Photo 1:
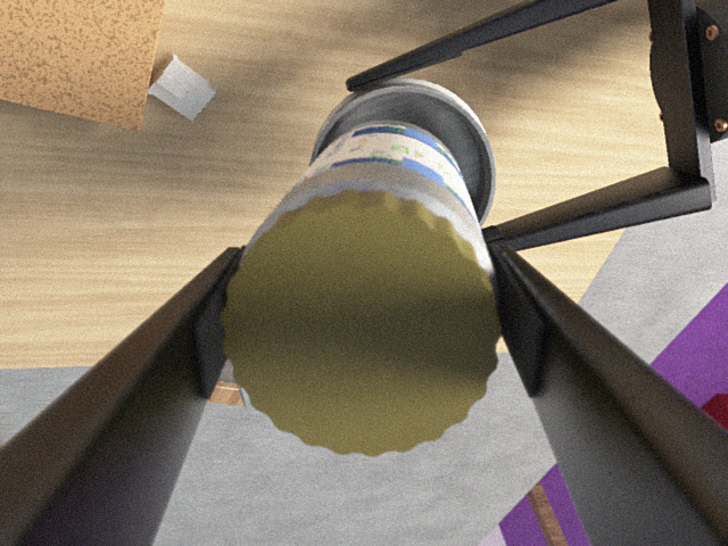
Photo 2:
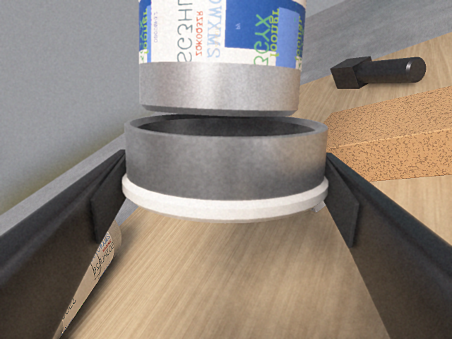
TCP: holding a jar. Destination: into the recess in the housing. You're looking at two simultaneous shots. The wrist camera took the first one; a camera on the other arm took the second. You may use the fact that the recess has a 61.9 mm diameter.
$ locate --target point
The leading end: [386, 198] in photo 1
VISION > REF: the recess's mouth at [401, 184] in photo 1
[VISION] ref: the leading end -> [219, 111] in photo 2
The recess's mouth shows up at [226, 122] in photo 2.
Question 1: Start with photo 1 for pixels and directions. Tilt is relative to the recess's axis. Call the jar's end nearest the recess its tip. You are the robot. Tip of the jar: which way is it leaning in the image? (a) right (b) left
a
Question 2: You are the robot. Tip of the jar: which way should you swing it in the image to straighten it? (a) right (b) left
b
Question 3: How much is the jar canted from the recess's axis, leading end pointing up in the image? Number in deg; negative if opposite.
-1
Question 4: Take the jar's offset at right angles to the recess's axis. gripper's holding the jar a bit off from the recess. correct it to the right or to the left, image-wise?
to the right
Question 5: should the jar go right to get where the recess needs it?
yes
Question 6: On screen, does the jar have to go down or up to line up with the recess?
Up
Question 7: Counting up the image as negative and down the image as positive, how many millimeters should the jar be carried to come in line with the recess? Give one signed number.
-4.5 mm
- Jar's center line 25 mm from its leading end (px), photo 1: [382, 216]
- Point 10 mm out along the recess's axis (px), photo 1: [402, 190]
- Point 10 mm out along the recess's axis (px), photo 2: [226, 93]
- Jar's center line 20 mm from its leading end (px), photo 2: [221, 54]
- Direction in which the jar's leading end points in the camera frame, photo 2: [-0.04, 0.98, 0.20]
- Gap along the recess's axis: 0.0030 m
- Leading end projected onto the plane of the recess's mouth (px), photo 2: [219, 119]
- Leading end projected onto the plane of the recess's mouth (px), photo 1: [386, 196]
